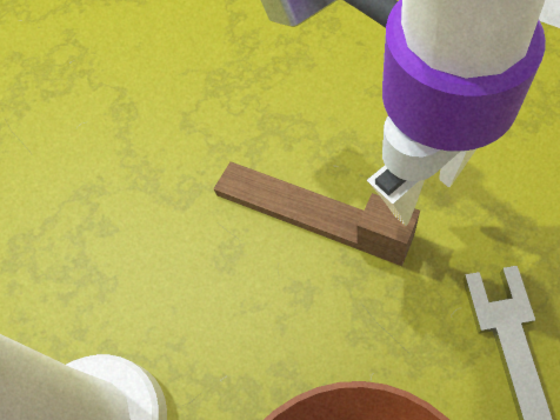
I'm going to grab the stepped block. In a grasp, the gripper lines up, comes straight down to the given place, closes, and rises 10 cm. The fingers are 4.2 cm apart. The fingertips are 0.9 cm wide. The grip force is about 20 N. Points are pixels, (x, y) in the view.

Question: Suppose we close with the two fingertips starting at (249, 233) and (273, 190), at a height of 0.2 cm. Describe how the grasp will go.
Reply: A finger hits the stepped block on the way in.
